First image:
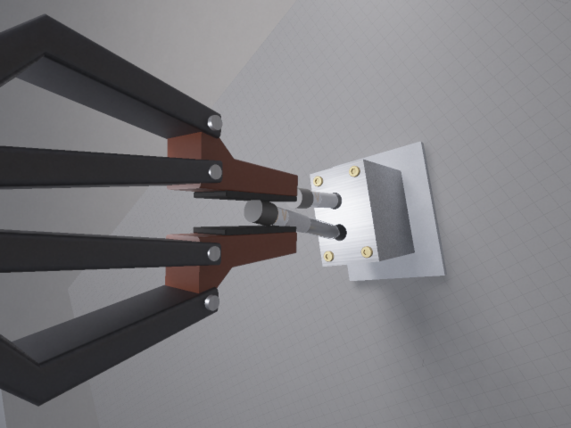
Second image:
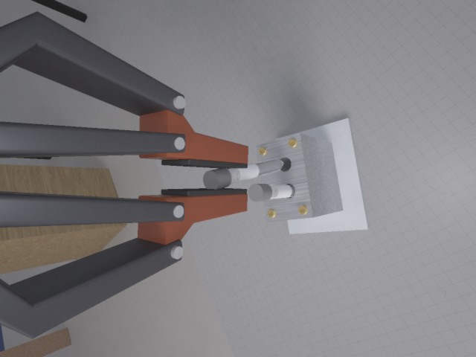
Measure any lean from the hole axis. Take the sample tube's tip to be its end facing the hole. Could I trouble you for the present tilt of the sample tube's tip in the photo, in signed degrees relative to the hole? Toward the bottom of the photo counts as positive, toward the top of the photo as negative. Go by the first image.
+10°
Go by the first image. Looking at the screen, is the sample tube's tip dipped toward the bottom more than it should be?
Yes
